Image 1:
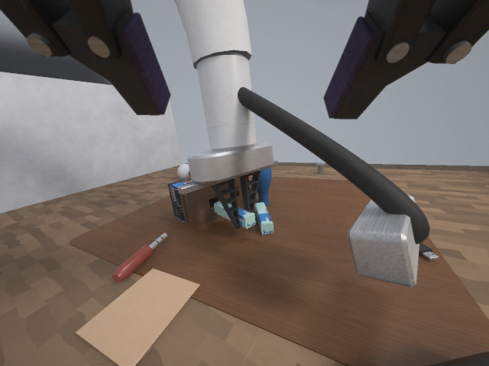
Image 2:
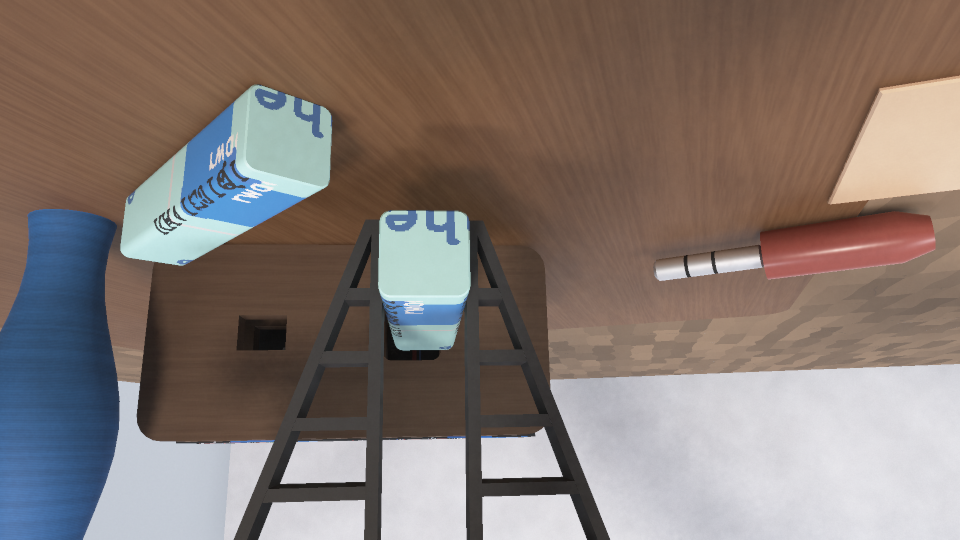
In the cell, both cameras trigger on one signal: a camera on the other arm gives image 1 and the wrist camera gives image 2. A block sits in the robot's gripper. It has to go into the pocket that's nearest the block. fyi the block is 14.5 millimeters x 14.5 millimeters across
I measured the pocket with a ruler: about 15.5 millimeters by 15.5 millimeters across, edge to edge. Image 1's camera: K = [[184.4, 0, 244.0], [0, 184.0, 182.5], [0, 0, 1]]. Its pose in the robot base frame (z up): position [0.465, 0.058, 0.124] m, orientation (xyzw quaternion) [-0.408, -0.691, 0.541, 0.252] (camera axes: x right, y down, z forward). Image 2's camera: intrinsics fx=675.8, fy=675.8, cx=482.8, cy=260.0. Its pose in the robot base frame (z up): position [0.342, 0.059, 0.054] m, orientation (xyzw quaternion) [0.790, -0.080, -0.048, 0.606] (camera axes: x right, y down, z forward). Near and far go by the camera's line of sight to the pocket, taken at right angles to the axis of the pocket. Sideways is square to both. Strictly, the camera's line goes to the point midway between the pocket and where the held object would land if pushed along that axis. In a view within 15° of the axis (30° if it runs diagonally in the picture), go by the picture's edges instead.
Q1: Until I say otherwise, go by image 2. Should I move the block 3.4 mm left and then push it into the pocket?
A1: Yes. It's already straight, so go ahead.
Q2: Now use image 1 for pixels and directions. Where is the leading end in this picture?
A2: x=218, y=206
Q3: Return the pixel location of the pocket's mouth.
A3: x=214, y=203
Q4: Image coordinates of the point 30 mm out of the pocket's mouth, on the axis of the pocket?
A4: x=226, y=208
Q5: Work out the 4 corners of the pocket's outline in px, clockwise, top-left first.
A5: x=208, y=199, x=218, y=196, x=219, y=206, x=210, y=209
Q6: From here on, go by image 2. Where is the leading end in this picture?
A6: x=424, y=321
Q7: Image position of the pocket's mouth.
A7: x=411, y=331
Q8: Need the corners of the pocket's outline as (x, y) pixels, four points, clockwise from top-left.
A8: x=383, y=303, x=440, y=303, x=440, y=360, x=382, y=360
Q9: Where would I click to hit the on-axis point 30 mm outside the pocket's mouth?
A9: x=409, y=310
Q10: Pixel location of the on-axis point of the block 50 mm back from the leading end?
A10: x=424, y=271
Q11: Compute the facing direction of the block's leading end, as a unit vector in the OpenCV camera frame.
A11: [-0.08, 0.26, 0.96]
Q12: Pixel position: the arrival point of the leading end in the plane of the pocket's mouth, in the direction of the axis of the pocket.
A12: x=424, y=331
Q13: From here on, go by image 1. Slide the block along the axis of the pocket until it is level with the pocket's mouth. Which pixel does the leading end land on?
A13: x=212, y=203
